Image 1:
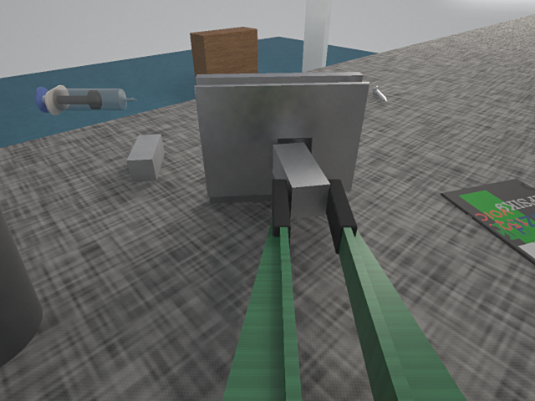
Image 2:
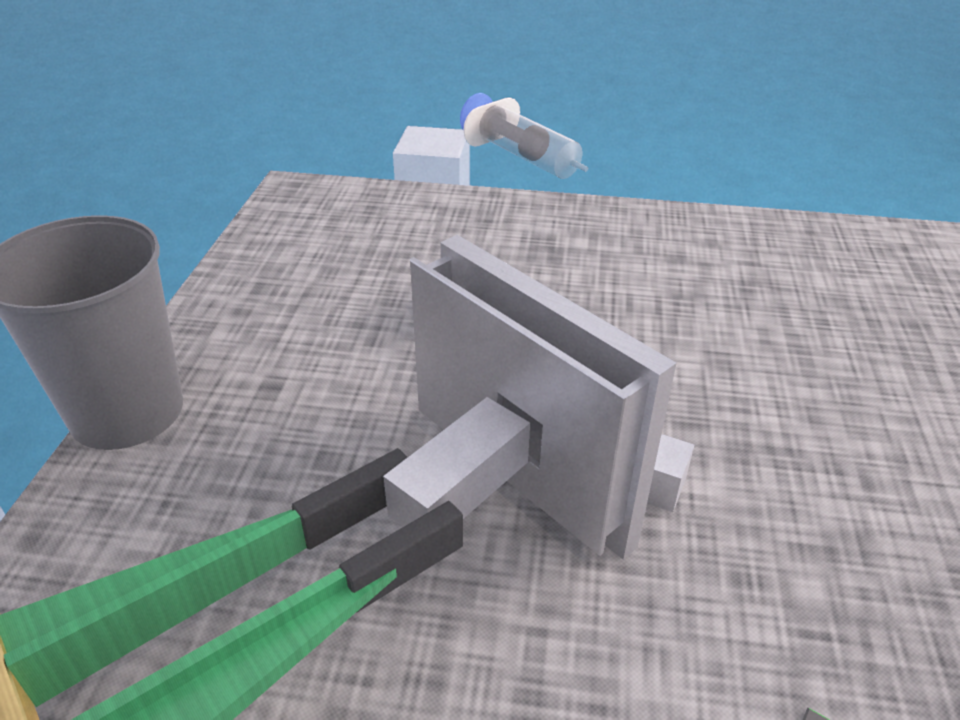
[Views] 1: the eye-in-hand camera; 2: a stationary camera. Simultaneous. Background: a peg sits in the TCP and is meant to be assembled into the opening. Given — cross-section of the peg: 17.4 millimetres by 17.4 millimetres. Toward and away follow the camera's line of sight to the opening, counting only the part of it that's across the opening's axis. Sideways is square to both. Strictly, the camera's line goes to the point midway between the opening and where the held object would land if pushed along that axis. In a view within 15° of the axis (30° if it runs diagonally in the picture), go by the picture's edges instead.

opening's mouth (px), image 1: (294, 154)
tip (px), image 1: (287, 157)
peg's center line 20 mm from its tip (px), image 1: (296, 175)
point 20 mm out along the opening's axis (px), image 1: (299, 171)
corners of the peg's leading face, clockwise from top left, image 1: (273, 144), (303, 142), (301, 169), (272, 172)
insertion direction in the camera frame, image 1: [-0.07, -0.57, 0.82]
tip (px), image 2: (507, 429)
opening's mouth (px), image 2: (518, 431)
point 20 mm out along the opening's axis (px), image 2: (471, 462)
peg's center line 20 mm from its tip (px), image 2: (464, 464)
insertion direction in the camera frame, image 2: [0.74, -0.43, 0.52]
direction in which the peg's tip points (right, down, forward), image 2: [0.66, -0.48, 0.57]
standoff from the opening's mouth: 1 mm
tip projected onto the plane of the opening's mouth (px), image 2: (510, 428)
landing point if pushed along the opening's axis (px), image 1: (287, 156)
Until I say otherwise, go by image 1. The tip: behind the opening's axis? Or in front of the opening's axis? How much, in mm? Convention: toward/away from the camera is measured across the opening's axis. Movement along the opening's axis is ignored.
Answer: 0 mm
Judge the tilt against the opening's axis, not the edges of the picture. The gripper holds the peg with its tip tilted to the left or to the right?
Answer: The tip is tilted to the left.
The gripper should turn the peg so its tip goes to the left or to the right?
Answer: So the tip goes to the right.
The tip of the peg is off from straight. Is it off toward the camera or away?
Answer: toward
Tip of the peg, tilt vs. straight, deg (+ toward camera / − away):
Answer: 2°
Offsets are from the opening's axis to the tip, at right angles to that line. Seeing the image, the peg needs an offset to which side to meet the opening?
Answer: The right
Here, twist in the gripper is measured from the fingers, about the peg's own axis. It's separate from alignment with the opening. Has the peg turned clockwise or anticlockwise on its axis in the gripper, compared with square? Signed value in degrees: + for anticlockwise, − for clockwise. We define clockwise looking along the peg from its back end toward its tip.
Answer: 0
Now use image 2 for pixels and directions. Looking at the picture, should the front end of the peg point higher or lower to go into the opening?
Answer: lower
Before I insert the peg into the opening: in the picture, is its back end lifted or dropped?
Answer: Dropped
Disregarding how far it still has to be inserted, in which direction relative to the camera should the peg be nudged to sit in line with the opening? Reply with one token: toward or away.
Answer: toward
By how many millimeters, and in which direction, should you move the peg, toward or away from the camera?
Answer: 3 mm toward the camera
